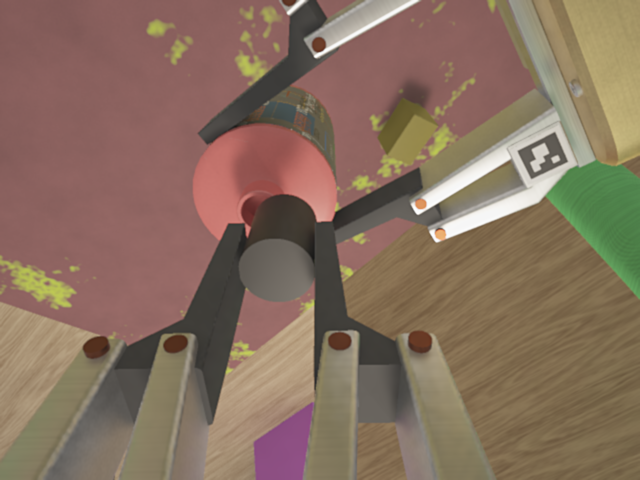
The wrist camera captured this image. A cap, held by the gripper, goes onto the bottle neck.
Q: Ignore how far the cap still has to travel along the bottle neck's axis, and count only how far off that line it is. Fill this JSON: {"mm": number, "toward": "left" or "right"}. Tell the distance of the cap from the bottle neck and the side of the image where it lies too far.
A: {"mm": 9, "toward": "right"}
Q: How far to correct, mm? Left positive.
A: 9 mm
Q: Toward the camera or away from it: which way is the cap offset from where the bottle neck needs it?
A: Toward
